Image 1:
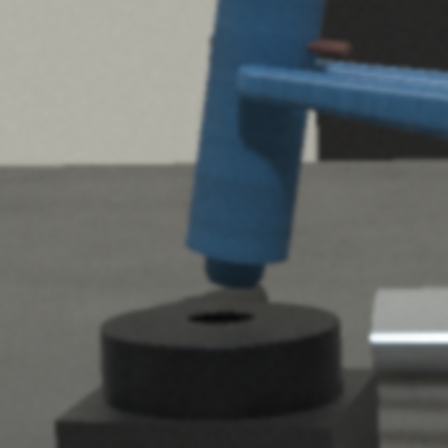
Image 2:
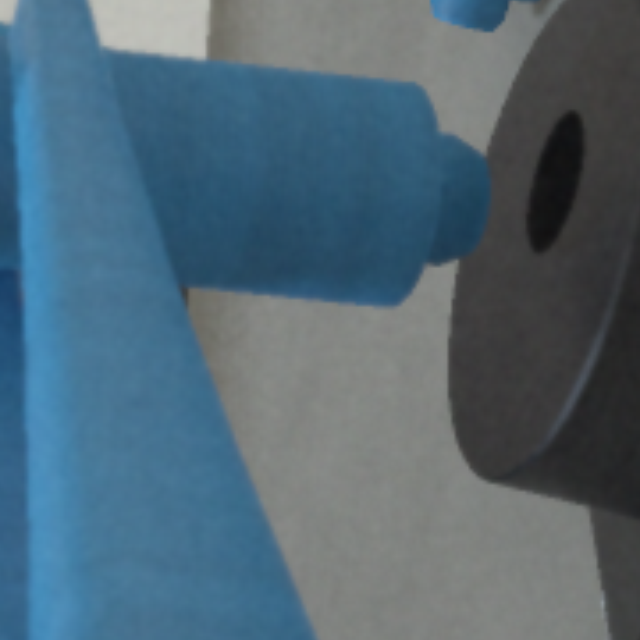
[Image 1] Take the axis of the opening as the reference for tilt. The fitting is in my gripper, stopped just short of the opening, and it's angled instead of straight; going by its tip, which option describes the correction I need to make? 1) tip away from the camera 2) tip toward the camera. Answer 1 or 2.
2
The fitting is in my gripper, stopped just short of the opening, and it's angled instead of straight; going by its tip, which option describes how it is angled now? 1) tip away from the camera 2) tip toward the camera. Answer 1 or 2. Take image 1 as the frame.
1
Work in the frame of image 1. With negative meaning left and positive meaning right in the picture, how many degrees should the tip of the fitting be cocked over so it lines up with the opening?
10°
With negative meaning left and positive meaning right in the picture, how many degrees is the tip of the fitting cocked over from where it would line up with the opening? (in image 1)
-10°
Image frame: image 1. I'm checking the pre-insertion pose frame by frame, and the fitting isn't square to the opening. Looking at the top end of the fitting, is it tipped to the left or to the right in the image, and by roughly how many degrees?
To the right, about 10°
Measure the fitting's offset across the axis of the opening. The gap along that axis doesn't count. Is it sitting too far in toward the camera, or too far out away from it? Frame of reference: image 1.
Too far in toward the camera
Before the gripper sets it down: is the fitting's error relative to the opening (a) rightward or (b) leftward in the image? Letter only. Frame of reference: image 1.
a
